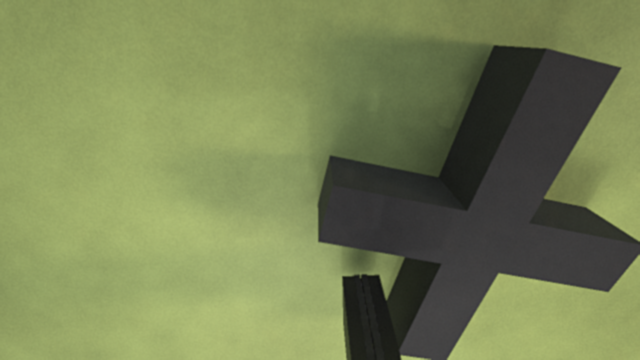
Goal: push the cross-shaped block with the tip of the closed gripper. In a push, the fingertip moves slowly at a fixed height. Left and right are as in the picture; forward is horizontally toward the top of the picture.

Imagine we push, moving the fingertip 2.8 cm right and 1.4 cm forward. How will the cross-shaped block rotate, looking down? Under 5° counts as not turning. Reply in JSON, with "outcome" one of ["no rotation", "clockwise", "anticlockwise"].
{"outcome": "anticlockwise"}

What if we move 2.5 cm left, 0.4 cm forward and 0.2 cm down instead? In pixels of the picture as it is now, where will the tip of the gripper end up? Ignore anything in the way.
[281, 283]

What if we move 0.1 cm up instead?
[360, 301]

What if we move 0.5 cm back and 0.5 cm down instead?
[357, 298]
